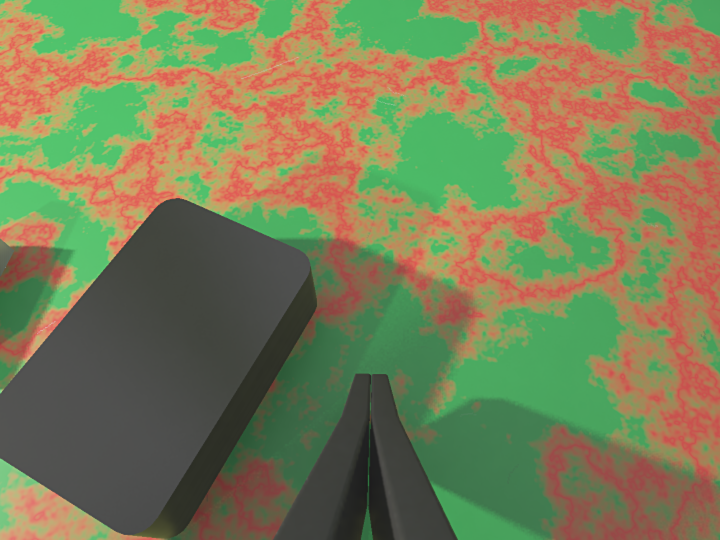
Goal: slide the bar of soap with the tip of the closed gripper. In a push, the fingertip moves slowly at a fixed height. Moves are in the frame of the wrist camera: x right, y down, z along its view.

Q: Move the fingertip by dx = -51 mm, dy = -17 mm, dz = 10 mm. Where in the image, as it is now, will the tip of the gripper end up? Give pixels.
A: [199, 345]

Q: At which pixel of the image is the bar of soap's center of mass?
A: [171, 355]

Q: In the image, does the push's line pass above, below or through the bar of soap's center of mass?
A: Above it

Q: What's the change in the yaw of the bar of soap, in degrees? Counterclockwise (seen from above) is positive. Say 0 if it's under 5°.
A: 21

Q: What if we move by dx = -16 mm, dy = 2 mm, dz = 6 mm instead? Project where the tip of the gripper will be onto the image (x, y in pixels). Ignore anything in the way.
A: [315, 412]

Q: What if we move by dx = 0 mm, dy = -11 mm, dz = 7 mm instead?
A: [369, 370]

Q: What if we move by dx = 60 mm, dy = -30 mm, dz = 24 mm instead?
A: [554, 301]

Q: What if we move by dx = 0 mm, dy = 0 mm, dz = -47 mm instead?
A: [375, 480]

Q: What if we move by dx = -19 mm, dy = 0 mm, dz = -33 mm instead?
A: [285, 454]
